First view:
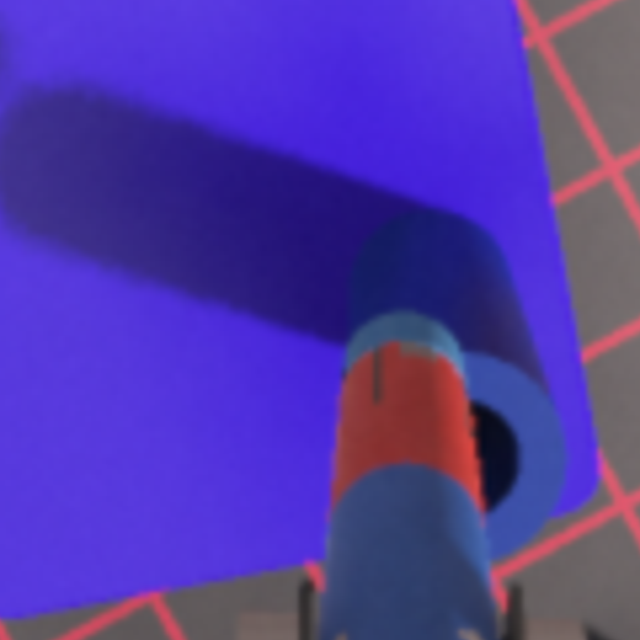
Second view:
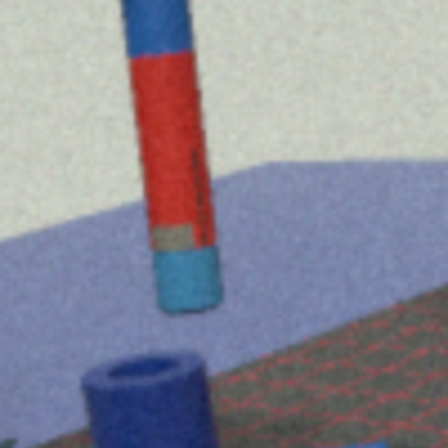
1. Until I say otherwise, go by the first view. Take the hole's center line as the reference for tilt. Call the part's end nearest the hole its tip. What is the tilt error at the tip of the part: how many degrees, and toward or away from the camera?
3° away from the camera
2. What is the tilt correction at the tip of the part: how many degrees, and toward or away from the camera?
3° toward the camera
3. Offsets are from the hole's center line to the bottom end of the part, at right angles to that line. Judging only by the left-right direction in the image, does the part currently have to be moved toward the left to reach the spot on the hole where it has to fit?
No
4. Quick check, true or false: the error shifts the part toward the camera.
True
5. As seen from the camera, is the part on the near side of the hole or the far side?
near
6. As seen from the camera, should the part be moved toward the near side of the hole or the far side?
far
